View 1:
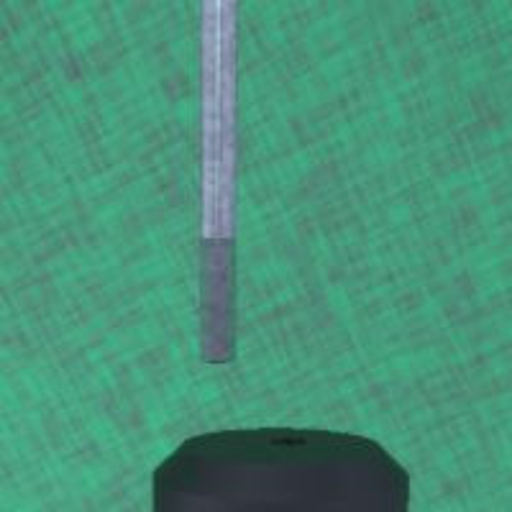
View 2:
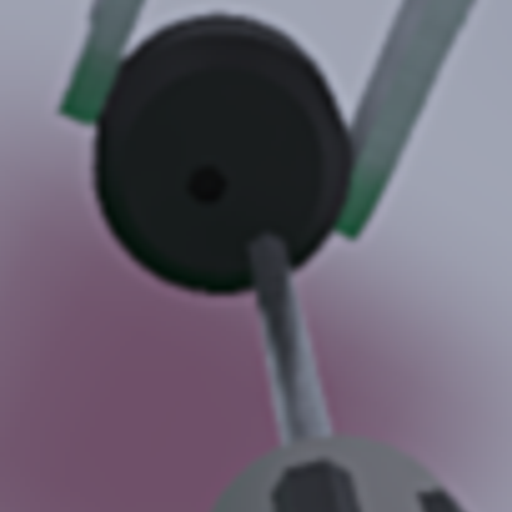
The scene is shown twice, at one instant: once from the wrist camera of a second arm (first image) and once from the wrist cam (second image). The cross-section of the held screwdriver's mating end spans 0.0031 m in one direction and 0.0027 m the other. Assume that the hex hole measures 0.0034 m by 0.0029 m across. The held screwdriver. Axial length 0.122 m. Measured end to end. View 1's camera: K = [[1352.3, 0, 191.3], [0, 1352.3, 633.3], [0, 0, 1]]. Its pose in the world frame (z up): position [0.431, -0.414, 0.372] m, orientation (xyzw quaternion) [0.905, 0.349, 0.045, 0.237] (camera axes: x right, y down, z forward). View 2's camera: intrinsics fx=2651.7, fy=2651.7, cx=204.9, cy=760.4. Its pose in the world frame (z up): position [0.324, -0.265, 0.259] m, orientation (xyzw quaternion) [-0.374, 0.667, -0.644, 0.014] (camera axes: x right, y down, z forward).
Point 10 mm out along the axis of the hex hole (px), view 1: (291, 320)
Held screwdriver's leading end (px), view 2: (267, 252)
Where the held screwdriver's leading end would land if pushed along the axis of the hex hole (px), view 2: (263, 236)
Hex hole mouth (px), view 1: (289, 441)
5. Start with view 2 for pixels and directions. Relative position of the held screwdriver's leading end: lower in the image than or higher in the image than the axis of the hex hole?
Lower
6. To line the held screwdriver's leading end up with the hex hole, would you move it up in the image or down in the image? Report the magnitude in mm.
Up, 4.3 mm
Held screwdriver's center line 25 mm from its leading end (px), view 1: (219, 38)
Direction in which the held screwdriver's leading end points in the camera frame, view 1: [0.00, 0.95, 0.32]
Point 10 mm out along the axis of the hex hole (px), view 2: (209, 206)
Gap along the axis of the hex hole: 6.4 mm
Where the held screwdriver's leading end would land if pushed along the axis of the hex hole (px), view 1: (217, 437)
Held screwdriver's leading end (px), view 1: (217, 361)
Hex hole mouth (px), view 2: (206, 184)
